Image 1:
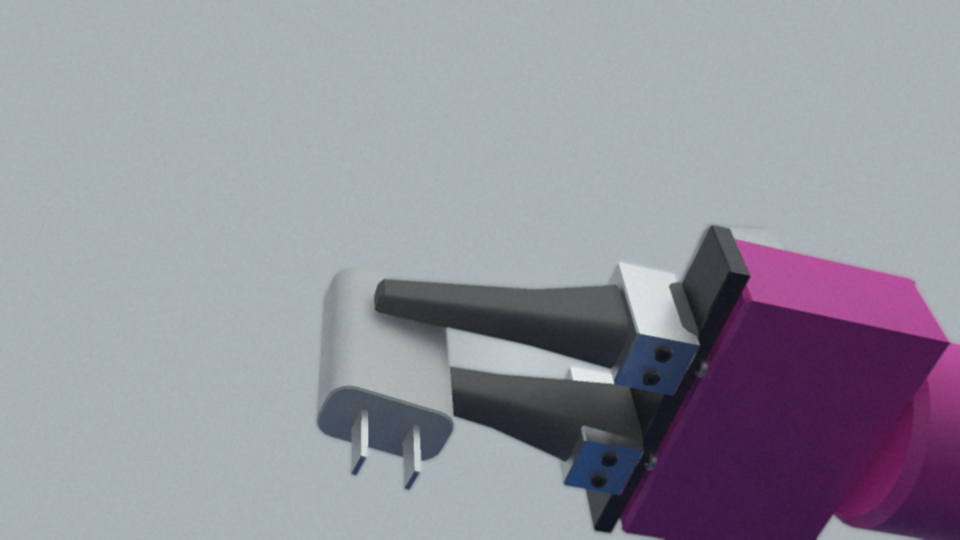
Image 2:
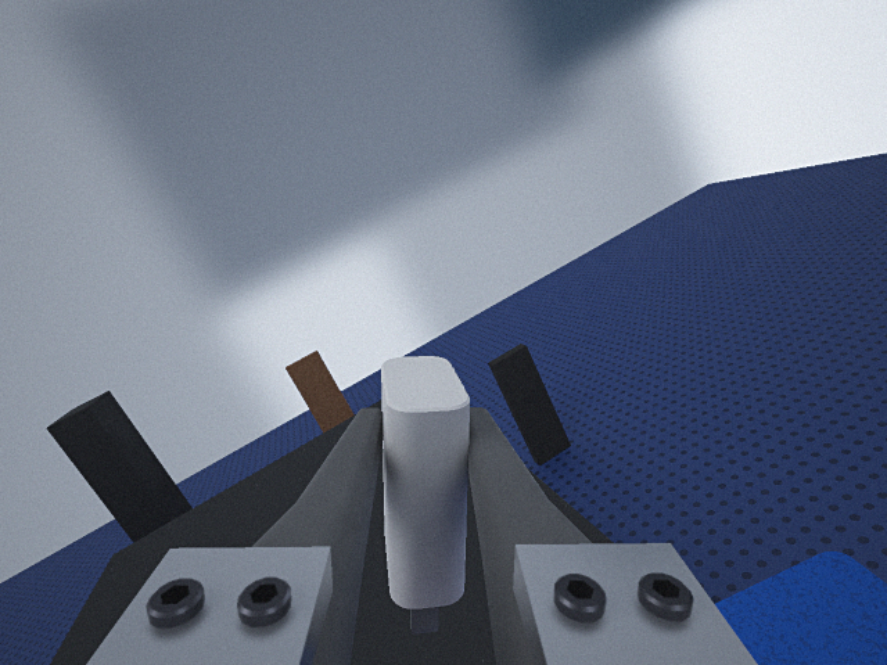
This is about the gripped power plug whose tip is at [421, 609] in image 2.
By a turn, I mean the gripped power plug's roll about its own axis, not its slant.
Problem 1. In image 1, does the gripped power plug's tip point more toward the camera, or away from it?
Toward
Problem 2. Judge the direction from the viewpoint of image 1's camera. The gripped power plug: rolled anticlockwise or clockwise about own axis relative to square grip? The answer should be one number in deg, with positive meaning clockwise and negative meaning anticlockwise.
7
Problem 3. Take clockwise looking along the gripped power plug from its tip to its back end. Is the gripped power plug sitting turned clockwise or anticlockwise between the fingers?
Clockwise
